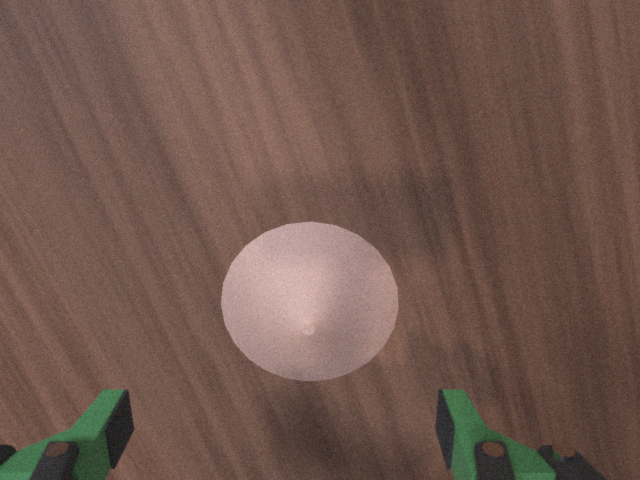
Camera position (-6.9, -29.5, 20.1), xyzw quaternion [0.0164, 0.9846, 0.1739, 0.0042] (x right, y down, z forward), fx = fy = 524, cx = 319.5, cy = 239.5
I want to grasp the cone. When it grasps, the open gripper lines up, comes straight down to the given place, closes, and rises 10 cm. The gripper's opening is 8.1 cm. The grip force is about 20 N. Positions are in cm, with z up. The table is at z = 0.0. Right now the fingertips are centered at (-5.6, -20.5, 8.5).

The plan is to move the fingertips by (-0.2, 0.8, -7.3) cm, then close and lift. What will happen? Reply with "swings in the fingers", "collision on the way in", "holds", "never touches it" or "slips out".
slips out

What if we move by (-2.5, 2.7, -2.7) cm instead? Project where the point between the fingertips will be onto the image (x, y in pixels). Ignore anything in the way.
(369, 422)

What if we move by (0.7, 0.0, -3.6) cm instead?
(270, 340)

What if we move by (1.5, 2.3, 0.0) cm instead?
(234, 479)

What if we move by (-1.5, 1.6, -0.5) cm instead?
(340, 444)

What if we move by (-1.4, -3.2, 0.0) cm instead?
(334, 299)

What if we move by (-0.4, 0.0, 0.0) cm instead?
(297, 409)

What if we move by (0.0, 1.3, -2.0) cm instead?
(290, 403)
